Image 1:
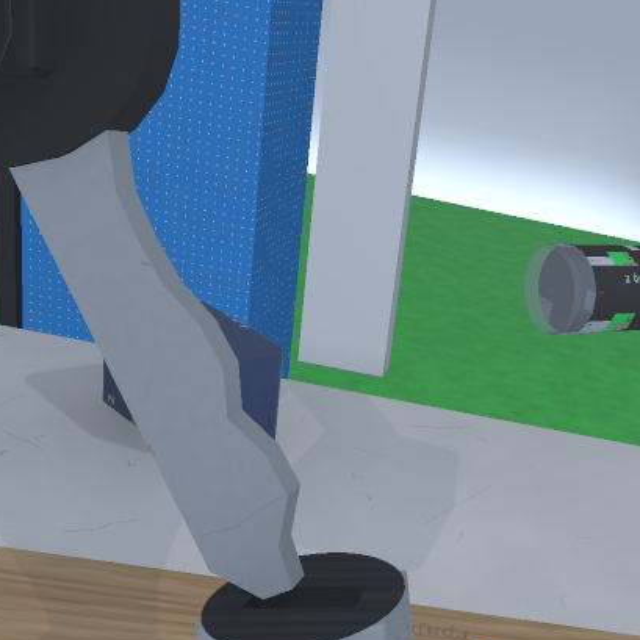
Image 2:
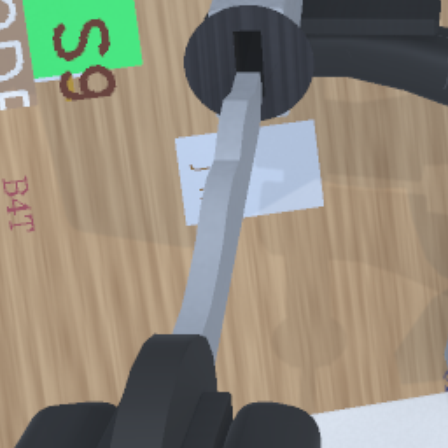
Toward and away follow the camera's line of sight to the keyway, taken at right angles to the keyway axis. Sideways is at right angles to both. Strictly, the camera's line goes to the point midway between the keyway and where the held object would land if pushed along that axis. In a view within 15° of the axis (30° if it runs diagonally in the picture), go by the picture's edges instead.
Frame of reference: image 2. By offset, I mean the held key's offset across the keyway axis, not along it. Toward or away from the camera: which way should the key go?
Toward the camera
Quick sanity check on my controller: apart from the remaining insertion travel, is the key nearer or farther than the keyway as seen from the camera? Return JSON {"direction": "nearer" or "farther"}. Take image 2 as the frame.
{"direction": "farther"}
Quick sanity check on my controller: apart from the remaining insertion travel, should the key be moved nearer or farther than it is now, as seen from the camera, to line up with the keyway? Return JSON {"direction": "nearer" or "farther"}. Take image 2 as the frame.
{"direction": "nearer"}
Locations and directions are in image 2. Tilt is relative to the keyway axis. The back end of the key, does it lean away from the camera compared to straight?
Yes
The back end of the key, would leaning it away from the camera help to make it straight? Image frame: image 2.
No
